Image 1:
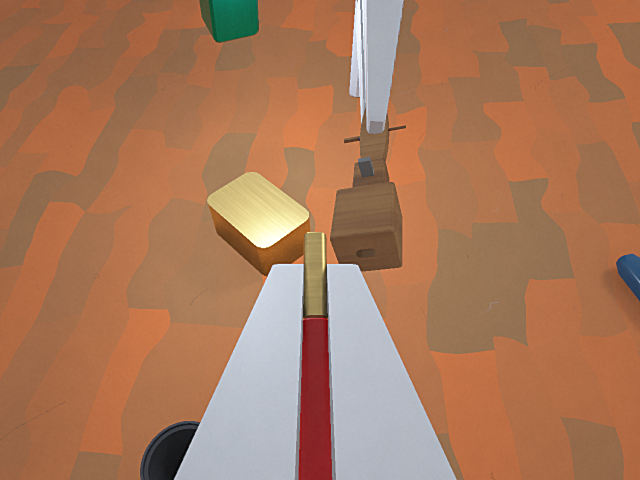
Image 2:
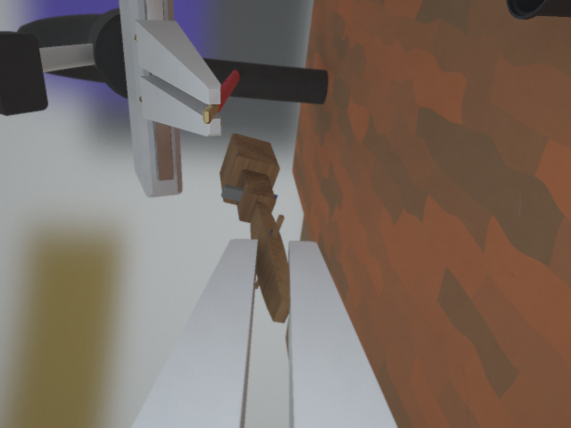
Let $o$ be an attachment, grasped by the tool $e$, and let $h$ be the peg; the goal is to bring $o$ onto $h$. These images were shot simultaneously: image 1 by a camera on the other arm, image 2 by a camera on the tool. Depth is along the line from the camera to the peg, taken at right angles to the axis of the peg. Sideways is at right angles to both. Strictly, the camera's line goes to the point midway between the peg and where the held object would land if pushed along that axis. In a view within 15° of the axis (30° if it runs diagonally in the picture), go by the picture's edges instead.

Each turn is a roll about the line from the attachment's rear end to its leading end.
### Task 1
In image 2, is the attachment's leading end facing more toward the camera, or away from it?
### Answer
away
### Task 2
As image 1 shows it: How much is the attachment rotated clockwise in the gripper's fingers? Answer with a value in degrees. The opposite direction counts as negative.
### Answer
-18
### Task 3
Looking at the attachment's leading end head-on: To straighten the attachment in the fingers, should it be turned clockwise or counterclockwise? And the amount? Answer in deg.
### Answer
18° clockwise
